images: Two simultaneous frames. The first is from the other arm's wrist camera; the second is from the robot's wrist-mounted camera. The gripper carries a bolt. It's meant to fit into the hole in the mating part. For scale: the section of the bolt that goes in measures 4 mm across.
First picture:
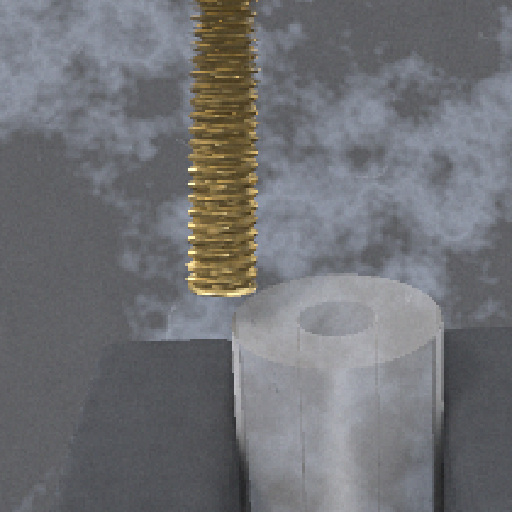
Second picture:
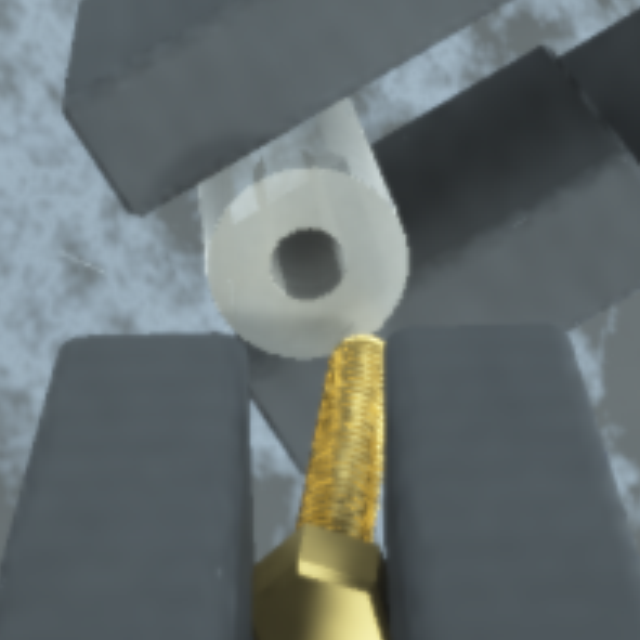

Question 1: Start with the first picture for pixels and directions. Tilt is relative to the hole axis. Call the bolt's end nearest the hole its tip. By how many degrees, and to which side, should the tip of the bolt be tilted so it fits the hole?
3° to the right
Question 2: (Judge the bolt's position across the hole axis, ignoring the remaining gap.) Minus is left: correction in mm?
6.3 mm
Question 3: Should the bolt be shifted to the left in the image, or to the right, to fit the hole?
It should be shifted to the right.
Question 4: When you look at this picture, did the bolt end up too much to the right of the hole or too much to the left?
left
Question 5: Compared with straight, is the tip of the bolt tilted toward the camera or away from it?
The tip is tilted 11° toward the camera.
